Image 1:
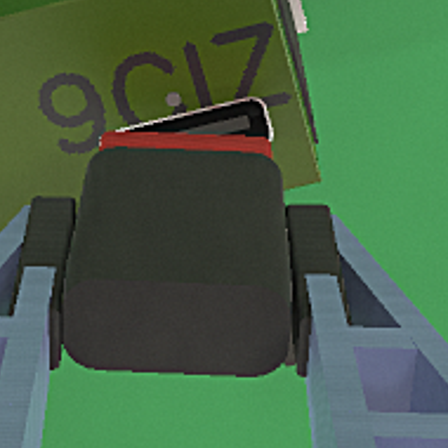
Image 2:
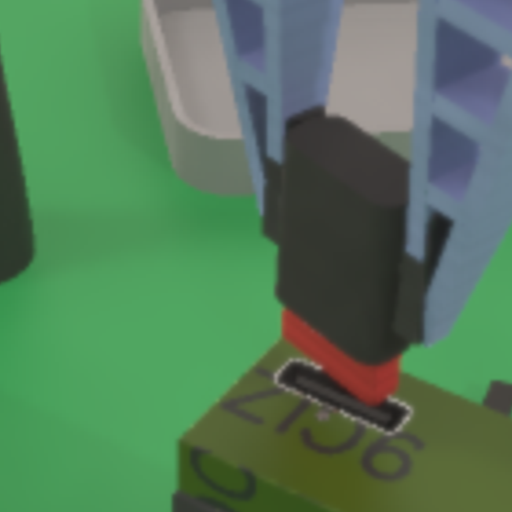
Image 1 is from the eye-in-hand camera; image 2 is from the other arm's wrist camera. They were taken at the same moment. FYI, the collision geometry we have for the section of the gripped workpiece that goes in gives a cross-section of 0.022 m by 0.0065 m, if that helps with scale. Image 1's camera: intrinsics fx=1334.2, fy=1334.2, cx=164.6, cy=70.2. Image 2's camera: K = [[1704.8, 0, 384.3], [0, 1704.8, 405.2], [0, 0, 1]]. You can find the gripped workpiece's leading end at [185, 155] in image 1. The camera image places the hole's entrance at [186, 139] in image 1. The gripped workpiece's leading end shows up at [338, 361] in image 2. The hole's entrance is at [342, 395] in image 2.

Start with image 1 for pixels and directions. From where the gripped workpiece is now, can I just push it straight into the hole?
No. Turn the gripped workpiece 17.2 deg anticlockwise, as seen from its back end. Shift the gripped workpiece 1.9 mm further from the camera. Then push it straight in.
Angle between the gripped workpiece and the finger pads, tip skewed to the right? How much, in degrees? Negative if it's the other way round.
+1.5
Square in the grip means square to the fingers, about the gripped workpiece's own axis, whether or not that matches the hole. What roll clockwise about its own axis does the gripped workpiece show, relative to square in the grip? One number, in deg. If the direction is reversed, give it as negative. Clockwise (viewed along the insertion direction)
0.0
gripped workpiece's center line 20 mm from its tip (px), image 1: [181, 232]
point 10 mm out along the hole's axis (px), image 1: [186, 174]
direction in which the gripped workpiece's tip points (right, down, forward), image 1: [0.04, -0.39, 0.92]
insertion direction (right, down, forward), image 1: [0.01, -0.41, 0.91]
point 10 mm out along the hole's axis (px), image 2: [347, 348]
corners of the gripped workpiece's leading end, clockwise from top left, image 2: [277, 333], [307, 317], [400, 390], [370, 408]
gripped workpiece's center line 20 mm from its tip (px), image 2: [347, 265]
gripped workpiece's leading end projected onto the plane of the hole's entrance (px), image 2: [334, 400]
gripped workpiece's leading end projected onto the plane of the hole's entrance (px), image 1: [185, 126]
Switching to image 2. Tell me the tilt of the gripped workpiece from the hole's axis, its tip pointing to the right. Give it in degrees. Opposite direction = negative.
0.0
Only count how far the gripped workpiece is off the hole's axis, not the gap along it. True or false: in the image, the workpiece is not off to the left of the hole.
False
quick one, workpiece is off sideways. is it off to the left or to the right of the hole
to the left
